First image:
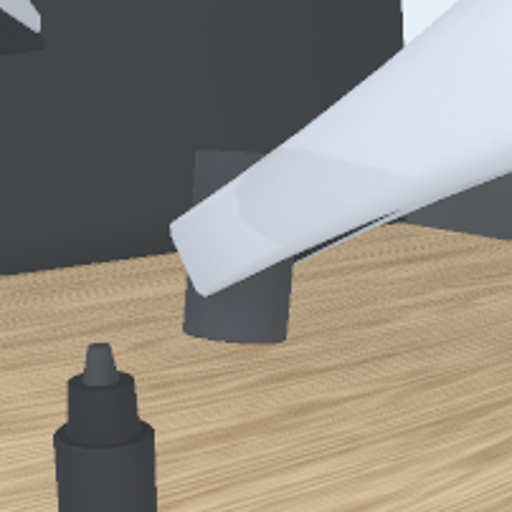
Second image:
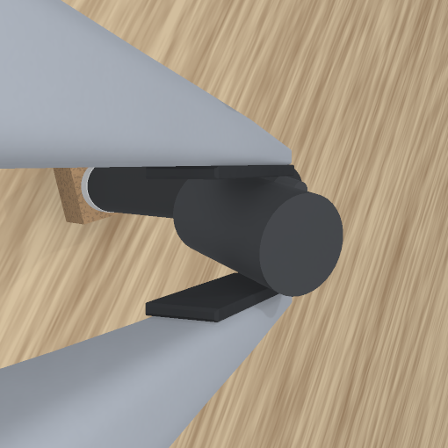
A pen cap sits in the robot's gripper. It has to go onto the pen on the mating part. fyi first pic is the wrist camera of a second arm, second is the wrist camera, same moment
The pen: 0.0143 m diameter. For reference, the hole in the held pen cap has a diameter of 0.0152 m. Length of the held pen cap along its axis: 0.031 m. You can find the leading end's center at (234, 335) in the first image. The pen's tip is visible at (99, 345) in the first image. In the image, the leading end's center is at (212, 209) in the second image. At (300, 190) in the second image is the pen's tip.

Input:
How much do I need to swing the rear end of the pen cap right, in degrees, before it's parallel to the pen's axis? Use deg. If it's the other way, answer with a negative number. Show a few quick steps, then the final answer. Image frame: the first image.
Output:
Leading end at (234, 335)
30 mm back along its center line: (248, 162)
If it were straight, that would be at (229, 162)
The difference has a component of 19.9 px right
At about 5.87 px/mm, that's 19.9 / 5.87 = 3.4 mm
Its rear end leans asin(3.4 / 30) = 7° that way, so its leading end points left
Final answer: -7
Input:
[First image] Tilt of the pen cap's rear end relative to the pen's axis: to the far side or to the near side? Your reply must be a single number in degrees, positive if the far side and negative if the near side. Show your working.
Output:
If it were straight, the pen cap would be seen about 75° from end-on
It's seen about 82° from end-on
Its rear end leans 82 - 75 = 7° to the far side, so its leading end points to the near side
Final answer: 7
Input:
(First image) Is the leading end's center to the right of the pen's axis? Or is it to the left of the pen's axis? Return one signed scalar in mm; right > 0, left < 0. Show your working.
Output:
Leading end at (234, 335), pen at (99, 345)
Gap along the axis ≈ 4.7 mm
Pushed straight on, it lands at (234, 361)
Its miss has a component of 135.3 px right
Scale that way ≈ 5.5 px/mm
Offset = 135.3 / 5.5 = 24.6 mm
Final answer: 24.6
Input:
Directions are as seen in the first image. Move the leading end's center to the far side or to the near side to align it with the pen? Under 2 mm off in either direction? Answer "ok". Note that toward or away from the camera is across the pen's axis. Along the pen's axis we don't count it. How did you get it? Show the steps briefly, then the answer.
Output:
The first image: leading end at (234, 335), pen at (99, 345)
The second image: leading end at (212, 209), pen at (300, 190)
Let g be the gap along the axis, d the offset away from the first image's camera, and s the offset to the right in the first image
s ≈ 24.6 mm
In the first image it looks 0.4 mm out along the axis: 0.96 g + 0.27 d - 0.02 s = 0.4
In the second image it looks 4.5 mm across the axis (down is positive): 0.79 d + 0.62 s = 4.5
Solving: g = 4.8 mm, d = -13.6 mm
Final answer: far side
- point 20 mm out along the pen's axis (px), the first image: (93, 241)
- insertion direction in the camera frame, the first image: [0.06, 0.98, 0.21]
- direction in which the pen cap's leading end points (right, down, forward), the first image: [-0.07, 0.99, 0.11]
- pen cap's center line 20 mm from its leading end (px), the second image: (266, 230)
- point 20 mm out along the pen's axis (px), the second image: (358, 191)
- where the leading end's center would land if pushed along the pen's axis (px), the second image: (200, 208)
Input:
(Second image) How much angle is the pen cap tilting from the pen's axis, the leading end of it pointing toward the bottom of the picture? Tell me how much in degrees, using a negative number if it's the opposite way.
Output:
-9
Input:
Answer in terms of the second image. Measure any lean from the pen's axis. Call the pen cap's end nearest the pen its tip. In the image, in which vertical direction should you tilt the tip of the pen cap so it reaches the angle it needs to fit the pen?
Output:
Down
